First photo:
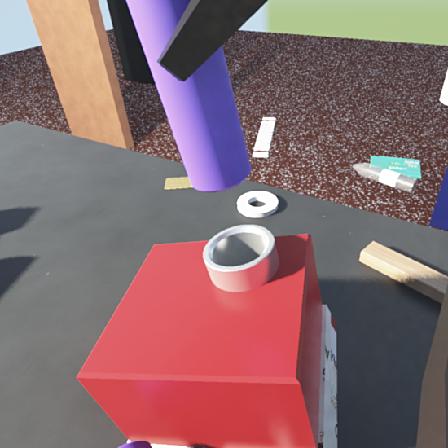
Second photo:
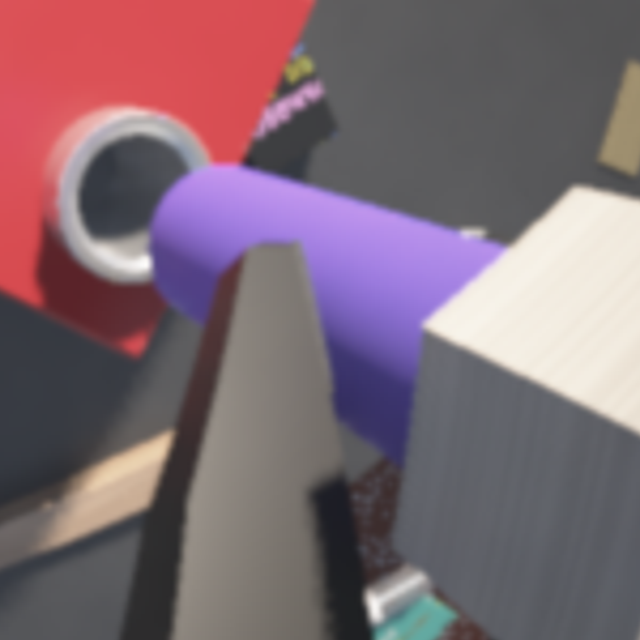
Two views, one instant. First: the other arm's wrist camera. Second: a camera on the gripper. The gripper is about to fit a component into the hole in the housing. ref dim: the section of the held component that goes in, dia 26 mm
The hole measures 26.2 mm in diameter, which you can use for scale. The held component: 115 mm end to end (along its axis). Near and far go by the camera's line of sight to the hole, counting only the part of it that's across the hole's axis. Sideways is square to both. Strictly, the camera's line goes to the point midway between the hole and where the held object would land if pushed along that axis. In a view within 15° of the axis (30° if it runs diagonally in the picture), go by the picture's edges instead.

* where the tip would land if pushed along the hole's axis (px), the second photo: [141, 207]
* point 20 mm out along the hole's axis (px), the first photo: [227, 210]
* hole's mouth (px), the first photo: [238, 245]
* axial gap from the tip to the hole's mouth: 35 mm

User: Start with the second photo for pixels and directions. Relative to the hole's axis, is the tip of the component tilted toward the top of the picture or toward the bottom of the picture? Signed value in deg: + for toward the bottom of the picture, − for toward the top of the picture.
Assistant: 0.0
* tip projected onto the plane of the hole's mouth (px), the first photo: [241, 244]
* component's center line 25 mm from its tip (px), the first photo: [205, 121]
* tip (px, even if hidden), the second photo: [213, 240]
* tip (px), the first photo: [222, 178]
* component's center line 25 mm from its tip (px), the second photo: [282, 274]
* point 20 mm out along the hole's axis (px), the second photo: [177, 215]

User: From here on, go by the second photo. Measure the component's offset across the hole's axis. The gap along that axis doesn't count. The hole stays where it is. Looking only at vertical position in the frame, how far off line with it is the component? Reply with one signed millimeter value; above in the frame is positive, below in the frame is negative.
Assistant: -1 mm

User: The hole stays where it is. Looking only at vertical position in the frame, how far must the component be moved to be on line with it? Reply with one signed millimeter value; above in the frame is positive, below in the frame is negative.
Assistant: +1 mm

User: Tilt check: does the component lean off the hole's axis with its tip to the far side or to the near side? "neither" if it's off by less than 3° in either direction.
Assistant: neither
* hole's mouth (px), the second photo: [140, 198]

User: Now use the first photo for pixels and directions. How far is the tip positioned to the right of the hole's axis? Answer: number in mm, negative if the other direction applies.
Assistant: 2

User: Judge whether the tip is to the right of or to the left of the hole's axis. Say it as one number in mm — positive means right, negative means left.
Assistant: 2
